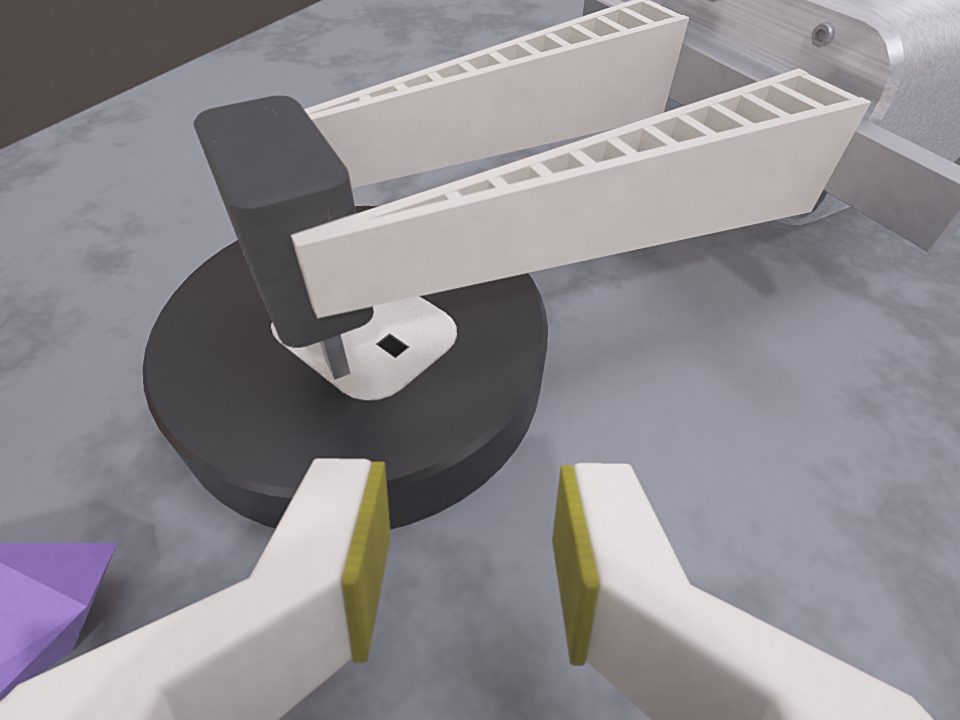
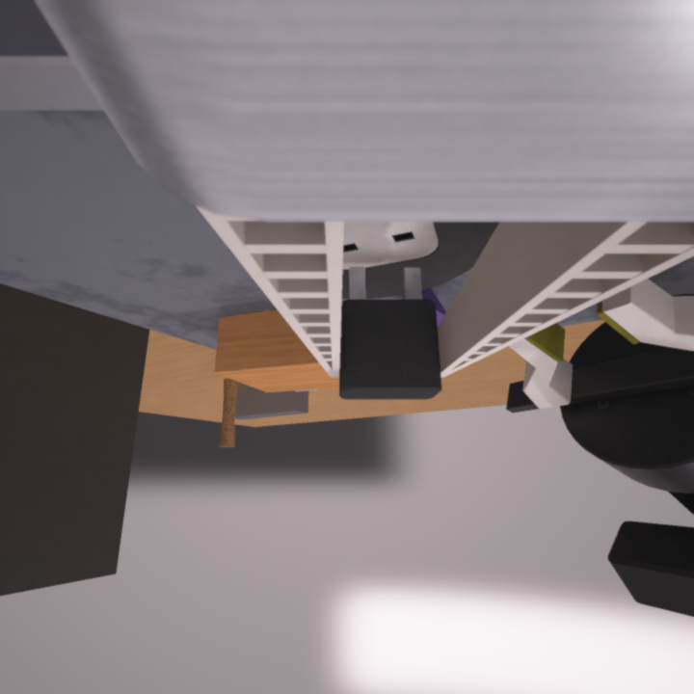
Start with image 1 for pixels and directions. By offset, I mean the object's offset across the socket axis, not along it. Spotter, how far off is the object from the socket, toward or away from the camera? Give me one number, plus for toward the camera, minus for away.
+6.6 mm
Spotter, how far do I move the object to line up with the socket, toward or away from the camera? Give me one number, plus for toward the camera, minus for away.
-6.6 mm
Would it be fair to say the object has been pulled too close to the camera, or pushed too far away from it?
pulled
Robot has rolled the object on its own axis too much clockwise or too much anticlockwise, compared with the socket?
clockwise
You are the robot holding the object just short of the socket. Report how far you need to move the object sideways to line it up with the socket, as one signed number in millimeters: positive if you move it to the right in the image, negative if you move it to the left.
+10.6 mm
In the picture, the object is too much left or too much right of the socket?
Too much left
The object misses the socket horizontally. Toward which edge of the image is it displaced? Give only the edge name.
left
